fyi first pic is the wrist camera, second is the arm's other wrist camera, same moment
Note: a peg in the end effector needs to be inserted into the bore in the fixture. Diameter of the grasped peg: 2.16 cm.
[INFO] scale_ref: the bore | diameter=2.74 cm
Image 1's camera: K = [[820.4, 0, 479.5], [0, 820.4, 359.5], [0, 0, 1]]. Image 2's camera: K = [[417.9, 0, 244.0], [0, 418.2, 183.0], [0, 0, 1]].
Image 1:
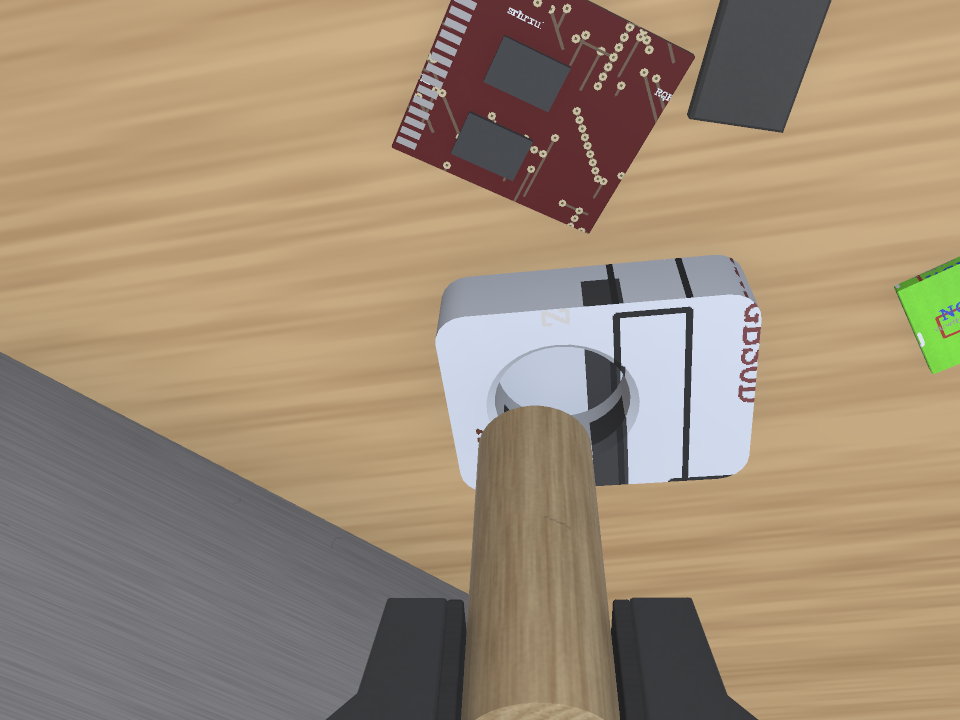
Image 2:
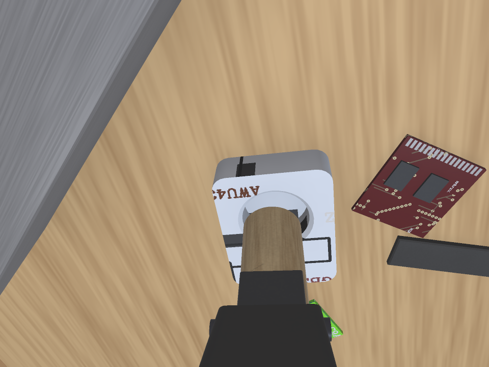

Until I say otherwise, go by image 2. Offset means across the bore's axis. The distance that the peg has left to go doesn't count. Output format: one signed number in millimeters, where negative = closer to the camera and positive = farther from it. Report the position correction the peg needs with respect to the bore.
5.7

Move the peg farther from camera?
Yes

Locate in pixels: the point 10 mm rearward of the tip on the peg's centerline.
[272, 247]

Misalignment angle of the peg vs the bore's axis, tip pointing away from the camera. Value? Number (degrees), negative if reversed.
0

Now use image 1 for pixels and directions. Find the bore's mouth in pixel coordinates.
[562, 406]

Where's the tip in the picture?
[534, 449]

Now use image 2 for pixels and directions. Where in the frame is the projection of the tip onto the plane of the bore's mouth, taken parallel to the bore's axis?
[272, 210]

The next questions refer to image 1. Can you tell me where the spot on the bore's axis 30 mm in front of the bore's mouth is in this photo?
[569, 518]

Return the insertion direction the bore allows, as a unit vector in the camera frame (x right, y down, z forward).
[0.04, -0.59, 0.80]

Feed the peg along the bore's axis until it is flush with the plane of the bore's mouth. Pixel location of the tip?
[533, 411]

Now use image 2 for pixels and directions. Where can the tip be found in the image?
[272, 229]

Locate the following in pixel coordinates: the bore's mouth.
[275, 221]

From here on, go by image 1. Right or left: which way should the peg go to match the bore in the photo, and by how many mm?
Right, 5.8 mm

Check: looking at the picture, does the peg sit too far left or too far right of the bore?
Too far left
